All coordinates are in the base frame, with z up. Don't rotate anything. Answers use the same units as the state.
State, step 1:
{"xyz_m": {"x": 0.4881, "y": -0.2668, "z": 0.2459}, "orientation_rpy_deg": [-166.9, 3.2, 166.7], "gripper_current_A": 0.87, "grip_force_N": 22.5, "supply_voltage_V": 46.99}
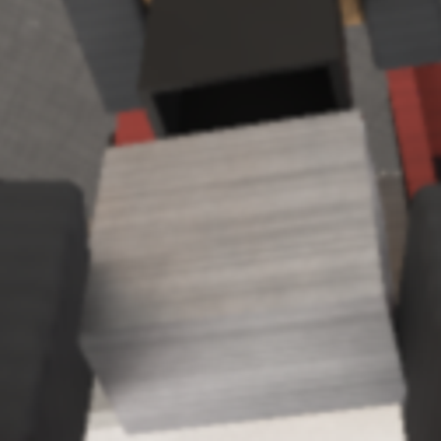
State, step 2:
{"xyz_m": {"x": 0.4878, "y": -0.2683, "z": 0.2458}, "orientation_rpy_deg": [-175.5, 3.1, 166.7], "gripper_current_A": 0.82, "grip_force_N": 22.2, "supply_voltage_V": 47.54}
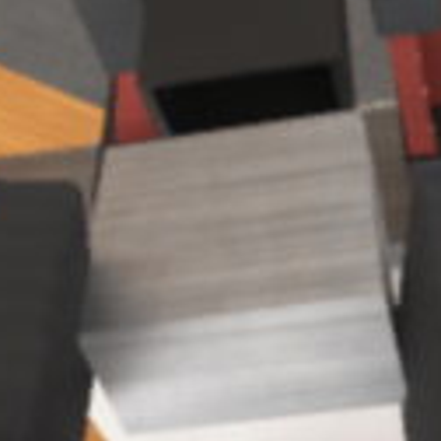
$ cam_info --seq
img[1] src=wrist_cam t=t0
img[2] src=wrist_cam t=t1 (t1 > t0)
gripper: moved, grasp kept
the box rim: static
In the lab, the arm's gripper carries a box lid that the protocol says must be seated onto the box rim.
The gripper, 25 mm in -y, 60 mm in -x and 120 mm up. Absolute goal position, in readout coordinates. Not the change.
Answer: {"x": 0.4278, "y": -0.2933, "z": 0.3658}
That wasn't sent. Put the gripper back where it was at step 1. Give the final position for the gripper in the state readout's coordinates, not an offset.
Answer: {"x": 0.4881, "y": -0.2668, "z": 0.2459}
